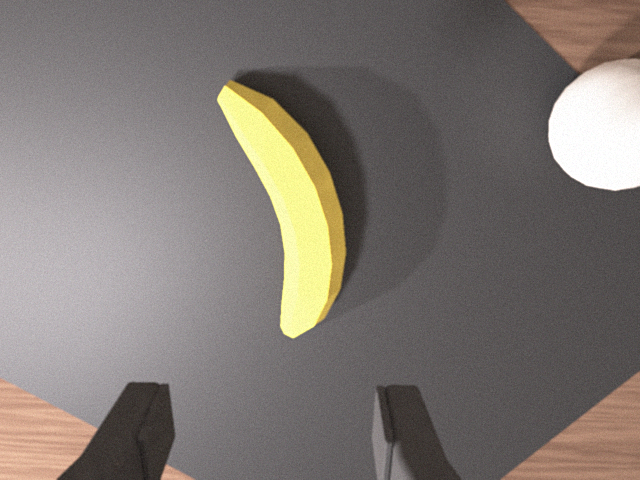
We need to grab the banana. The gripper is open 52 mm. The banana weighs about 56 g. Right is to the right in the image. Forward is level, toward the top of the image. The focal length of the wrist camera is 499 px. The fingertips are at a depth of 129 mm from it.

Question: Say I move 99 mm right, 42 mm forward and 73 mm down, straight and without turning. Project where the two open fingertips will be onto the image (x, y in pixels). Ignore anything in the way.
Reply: (489, 171) and (632, 174)

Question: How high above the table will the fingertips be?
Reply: 60 mm

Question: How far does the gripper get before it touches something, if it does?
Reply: All the way

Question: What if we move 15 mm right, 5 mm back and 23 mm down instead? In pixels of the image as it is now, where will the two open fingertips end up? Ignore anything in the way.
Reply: (244, 368) and (414, 370)

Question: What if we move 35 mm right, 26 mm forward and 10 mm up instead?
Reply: (307, 351) and (542, 354)

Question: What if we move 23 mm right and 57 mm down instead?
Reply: (279, 297) and (422, 299)

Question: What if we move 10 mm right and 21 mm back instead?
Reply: (217, 470) and (405, 471)

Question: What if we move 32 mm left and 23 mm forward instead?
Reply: (25, 334) and (243, 337)

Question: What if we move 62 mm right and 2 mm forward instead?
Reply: (414, 401) and (615, 403)

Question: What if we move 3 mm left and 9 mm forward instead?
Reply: (158, 382) and (365, 384)

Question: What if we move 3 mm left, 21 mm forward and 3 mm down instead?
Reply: (152, 335) and (363, 337)
